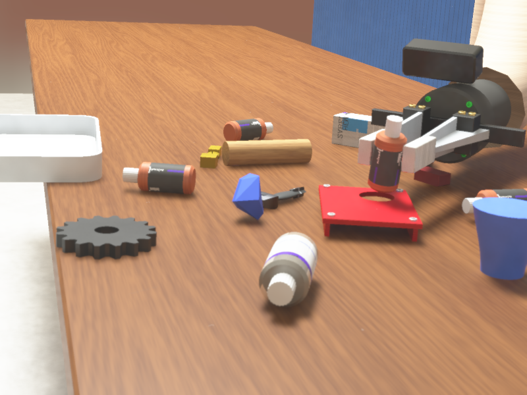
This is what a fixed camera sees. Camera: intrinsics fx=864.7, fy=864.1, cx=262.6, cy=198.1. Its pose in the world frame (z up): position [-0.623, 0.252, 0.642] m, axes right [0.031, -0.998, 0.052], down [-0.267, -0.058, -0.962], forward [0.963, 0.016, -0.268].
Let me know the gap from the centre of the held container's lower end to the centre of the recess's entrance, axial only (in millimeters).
6.8 mm

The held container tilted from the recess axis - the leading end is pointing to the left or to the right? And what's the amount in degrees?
Left, 5 degrees

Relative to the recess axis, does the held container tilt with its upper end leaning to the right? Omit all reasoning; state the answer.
Yes

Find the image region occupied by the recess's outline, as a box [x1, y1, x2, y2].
[358, 191, 394, 201]

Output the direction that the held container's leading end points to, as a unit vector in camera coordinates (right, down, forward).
[-0.10, 0.89, 0.45]

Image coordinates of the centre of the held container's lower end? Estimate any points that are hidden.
(382, 187)

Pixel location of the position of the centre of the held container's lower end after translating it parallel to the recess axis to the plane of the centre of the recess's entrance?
(381, 196)

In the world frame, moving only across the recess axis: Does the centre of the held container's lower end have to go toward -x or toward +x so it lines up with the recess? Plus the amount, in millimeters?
Can't tell exactly from this view: somewhere between 3.0 mm -x and 8.0 mm +x. I'd look again from closer, or from another side.

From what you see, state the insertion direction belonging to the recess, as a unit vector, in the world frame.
[0.00, 0.00, -1.00]

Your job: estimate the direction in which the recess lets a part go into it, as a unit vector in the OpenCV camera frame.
[-0.05, 0.96, 0.27]

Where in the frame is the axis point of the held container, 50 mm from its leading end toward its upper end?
(394, 121)

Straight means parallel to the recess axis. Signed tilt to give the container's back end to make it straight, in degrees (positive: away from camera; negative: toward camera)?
+11°

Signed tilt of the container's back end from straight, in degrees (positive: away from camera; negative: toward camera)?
-11°

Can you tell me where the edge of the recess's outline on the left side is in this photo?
(358, 194)

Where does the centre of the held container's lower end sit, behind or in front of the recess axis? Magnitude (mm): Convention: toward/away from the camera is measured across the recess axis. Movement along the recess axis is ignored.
Hard to tell from this view: probably between 7.0 mm in front and 5.0 mm behind. I'd look again from closer, or from another side.

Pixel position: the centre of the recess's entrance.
(376, 196)

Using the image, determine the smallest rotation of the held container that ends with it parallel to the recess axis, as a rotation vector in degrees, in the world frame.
[-3, 11, 0]

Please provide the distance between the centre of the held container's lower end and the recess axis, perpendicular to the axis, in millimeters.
3.3 mm
